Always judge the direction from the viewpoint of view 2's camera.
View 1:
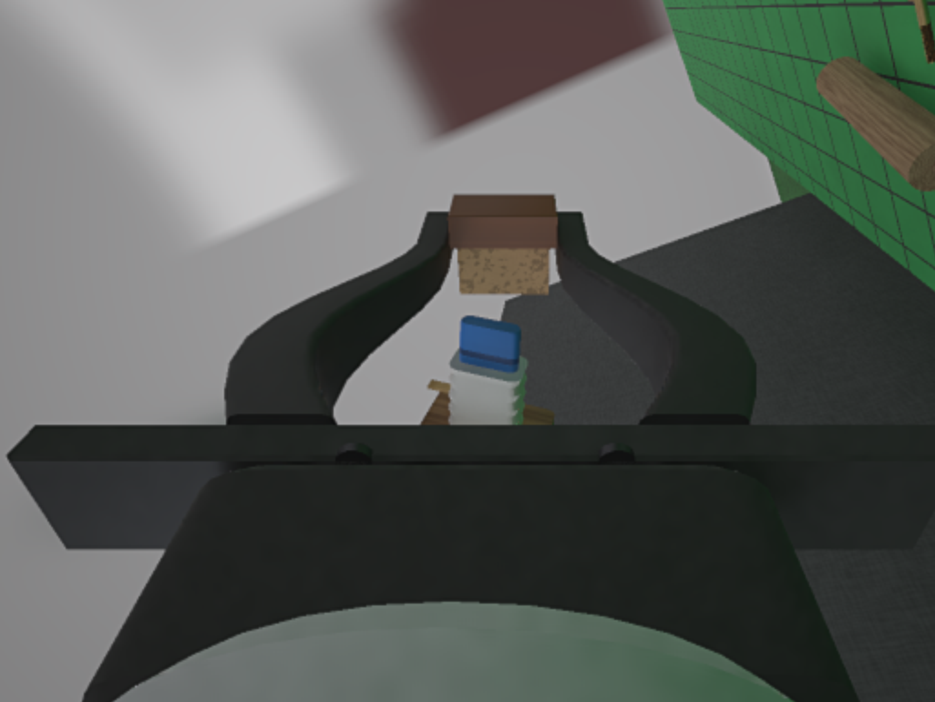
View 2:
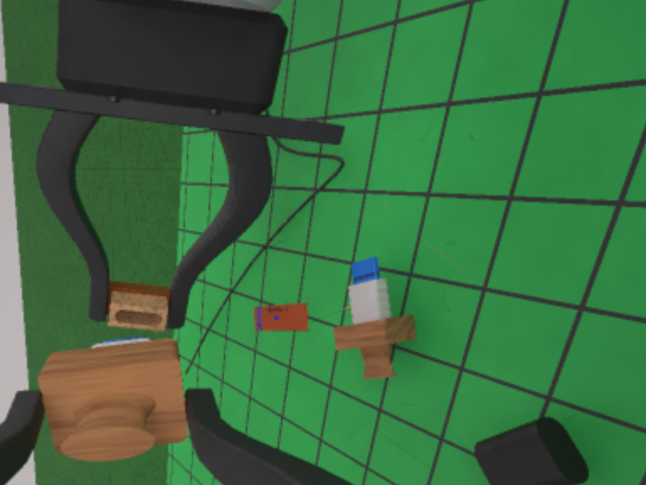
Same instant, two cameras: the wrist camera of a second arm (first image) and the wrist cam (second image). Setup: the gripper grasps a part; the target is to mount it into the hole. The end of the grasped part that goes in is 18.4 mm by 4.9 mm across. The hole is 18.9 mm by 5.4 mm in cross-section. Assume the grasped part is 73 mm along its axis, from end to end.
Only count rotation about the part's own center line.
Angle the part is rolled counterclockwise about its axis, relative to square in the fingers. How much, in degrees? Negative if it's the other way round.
8
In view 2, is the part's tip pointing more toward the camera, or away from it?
away
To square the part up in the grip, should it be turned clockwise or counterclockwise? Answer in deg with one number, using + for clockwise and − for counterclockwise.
8
